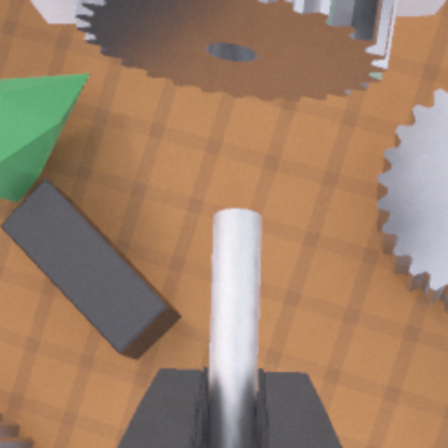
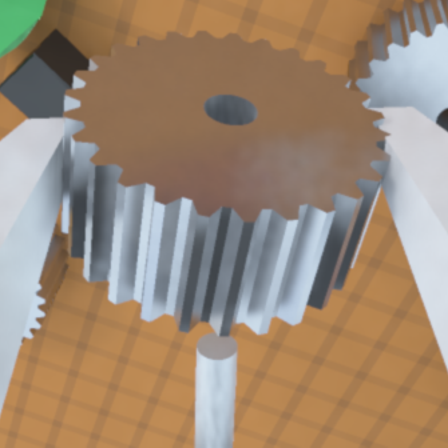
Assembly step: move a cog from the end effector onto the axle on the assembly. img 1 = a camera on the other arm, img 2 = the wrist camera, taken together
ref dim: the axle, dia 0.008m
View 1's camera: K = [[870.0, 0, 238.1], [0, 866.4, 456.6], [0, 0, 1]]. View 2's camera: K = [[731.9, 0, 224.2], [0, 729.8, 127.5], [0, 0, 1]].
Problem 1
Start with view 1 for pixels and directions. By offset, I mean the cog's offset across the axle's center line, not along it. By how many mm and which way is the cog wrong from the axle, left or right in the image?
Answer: 1.8 mm left
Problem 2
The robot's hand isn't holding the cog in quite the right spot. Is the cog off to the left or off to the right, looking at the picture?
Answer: It's off to the left.
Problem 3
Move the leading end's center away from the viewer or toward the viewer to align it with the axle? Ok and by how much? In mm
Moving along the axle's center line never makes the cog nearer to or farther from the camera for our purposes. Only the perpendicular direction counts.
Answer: Toward, 0.4 mm
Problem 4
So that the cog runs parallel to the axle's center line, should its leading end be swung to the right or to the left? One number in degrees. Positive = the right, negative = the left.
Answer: 6.2
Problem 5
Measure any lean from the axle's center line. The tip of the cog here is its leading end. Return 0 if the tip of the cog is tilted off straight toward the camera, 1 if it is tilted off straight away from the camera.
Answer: 1
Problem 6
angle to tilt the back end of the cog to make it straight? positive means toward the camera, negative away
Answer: -11.5°
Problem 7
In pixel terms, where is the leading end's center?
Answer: [231, 52]
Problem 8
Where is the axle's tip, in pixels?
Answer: [237, 217]
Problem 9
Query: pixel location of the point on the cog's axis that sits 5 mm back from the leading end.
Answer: [235, 21]
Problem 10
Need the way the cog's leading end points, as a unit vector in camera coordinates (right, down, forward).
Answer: [-0.14, 0.98, 0.12]
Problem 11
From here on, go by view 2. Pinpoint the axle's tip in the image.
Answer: [217, 346]
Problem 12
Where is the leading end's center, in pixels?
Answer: [211, 217]
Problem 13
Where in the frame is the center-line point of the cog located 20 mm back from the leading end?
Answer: [227, 127]
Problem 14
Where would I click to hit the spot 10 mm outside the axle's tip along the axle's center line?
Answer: [218, 304]
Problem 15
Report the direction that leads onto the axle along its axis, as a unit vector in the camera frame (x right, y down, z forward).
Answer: [-0.03, 0.91, 0.40]
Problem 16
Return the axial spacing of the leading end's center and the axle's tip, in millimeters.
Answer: 28.8 mm
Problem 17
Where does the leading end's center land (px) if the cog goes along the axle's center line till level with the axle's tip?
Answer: [207, 344]
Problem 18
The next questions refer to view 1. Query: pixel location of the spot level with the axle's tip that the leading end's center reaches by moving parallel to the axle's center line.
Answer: [226, 217]
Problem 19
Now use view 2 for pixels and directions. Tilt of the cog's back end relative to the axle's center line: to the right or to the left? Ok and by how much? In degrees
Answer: Right, 6.6°
